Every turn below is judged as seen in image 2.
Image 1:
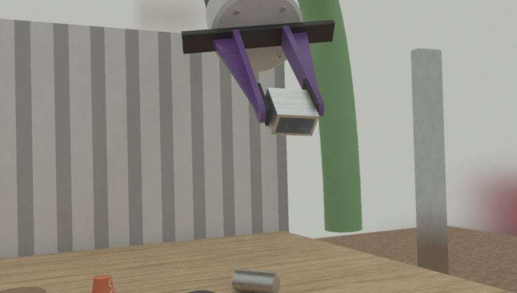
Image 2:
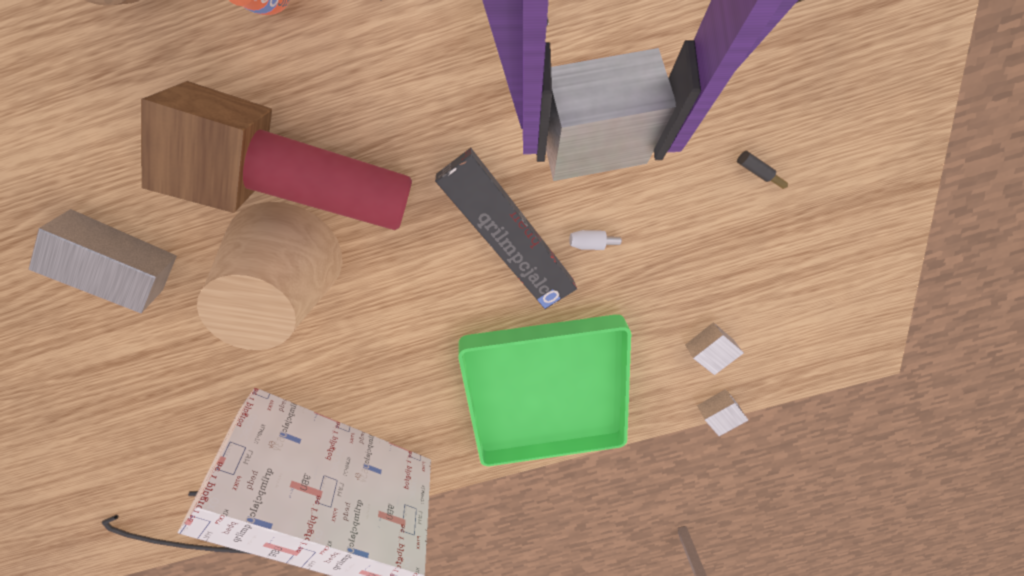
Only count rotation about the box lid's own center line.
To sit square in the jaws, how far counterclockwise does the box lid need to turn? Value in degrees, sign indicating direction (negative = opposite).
-10.7

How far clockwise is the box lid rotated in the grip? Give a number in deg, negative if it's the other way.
-10.7
